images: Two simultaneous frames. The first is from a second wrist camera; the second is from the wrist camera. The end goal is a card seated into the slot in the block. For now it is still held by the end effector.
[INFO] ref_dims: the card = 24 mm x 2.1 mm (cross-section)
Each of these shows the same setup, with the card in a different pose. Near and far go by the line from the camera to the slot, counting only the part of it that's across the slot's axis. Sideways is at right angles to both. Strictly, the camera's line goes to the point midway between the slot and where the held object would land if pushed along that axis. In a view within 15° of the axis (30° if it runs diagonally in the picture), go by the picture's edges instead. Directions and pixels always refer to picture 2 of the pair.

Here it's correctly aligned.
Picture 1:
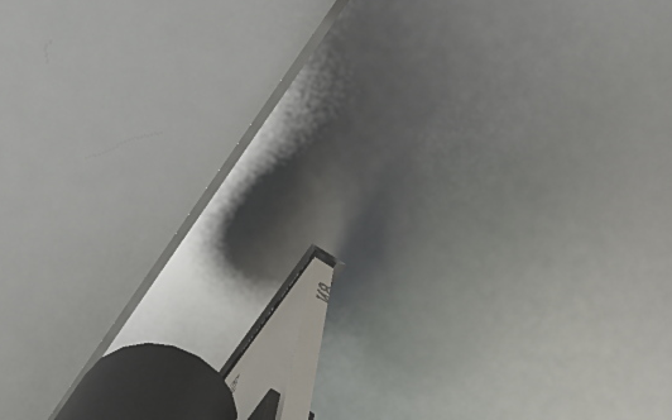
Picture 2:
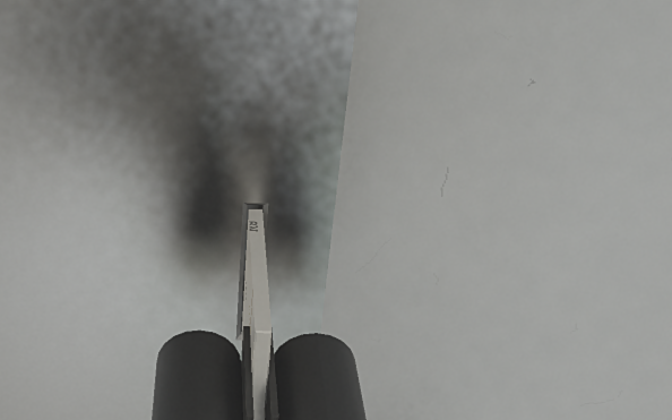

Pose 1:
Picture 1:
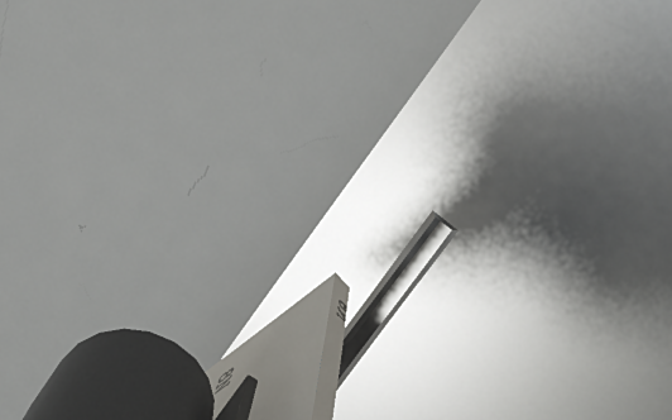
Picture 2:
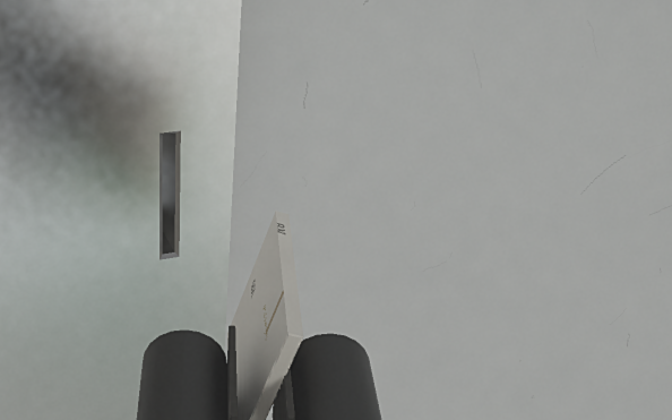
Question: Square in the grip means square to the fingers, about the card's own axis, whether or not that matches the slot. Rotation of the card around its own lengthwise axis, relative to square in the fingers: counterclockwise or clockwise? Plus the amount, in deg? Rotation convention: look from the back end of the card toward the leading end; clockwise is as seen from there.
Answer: 16 degrees clockwise
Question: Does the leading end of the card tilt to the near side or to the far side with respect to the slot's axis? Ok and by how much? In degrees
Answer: 10 degrees to the far side
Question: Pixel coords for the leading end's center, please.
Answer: (256, 275)
